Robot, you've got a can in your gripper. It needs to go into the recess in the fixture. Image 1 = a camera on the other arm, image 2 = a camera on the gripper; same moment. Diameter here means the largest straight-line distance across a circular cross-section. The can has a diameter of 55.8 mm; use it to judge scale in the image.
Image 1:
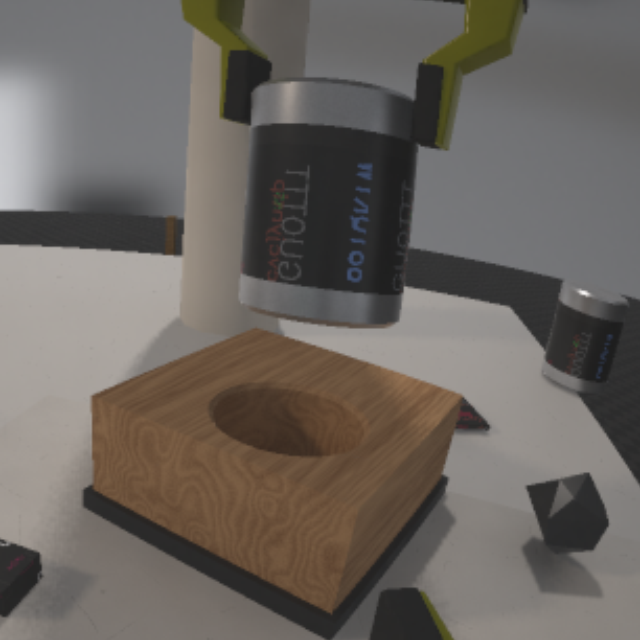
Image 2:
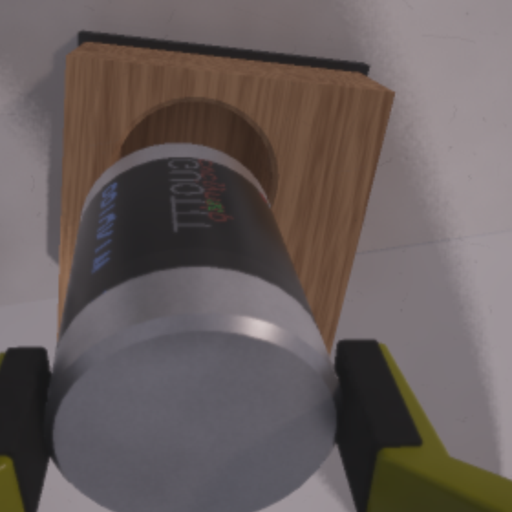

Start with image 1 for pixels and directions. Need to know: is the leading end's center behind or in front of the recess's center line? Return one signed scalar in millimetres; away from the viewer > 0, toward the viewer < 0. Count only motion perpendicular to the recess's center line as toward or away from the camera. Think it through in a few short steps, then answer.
Image 1: leading end at (318, 312), recess at (289, 415)
Image 2: leading end at (176, 228), recess at (193, 182)
Let g be the gap along the axis, d the offset away from image 1's camera, and s the offset to the right in image 1
s ≈ 5.4 mm
In image 1 it looks 36.4 mm out along the axis: 0.9 g + 0.43 d - 0.01 s = 36.4
In image 2 it looks 13.4 mm out along the axis: 0.33 g + 0.9 d + 0.27 s = 13.4
Solving: g = 41.4 mm, d = -1.9 mm
Answer: -1.9

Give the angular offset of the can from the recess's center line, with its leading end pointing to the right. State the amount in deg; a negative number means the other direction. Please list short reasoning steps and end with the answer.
Leading end at (318, 312)
50 mm back along its center line: (332, 167)
If it were straight, that would be at (334, 168)
The difference has a component of 2.4 px to the left
At about 3.06 px/mm, that's 2.4 / 3.06 = 0.8 mm
Its back end leans asin(0.8 / 50) = 1° that way, so its leading end points to the right
Answer: 1

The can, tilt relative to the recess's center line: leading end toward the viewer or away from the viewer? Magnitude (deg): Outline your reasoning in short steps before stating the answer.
If it were straight, the can would be seen about 74° from end-on
It's seen about 82° from end-on
Its back end leans 82 - 74 = 8° away from the viewer, so its leading end points toward the viewer
Answer: 8° toward
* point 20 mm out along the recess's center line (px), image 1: (296, 365)
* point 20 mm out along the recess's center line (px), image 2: (194, 202)
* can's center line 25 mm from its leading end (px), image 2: (180, 278)
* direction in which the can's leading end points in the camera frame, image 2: [-0.06, -0.50, 0.86]
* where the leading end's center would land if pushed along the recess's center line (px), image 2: (177, 182)
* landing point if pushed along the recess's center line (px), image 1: (303, 419)
